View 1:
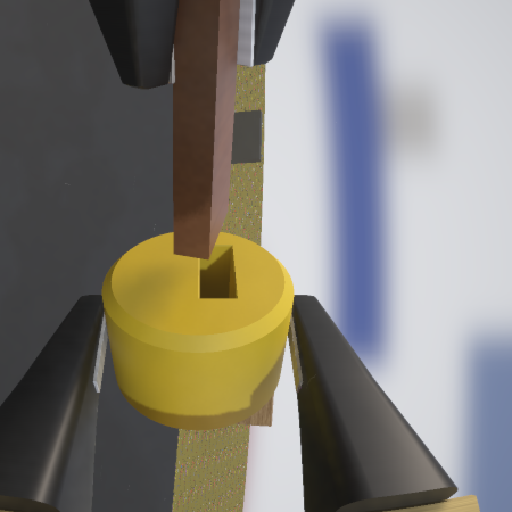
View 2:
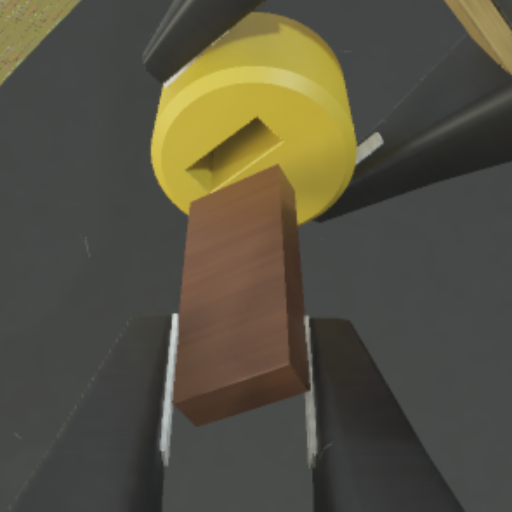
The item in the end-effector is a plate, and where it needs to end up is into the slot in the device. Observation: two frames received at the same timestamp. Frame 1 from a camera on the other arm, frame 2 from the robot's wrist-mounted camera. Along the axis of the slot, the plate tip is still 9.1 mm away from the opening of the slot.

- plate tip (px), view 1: (202, 231)
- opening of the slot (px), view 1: (216, 269)
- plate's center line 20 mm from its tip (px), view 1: (205, 137)
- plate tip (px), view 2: (242, 195)
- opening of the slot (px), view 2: (232, 156)
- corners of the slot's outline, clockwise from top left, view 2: (185, 171), (257, 117), (282, 141), (210, 193)
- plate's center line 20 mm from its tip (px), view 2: (241, 268)
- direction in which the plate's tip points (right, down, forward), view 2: [-0.02, -0.69, 0.72]
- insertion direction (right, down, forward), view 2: [-0.01, -0.72, 0.70]
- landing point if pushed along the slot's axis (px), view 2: (242, 166)
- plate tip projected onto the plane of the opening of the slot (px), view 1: (202, 269)

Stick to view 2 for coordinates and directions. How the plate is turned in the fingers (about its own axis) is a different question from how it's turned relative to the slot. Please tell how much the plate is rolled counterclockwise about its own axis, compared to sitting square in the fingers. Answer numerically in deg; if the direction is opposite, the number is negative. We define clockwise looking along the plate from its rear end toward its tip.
29

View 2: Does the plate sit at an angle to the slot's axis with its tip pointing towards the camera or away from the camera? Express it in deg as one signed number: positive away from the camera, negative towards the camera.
2

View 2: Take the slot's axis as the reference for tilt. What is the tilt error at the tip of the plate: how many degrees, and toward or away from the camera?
2° away from the camera

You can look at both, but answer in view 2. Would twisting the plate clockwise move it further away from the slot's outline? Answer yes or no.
Yes

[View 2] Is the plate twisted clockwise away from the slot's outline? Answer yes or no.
Yes

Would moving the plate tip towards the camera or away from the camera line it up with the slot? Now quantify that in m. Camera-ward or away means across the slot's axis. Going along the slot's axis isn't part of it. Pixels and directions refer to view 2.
0.0022 m towards
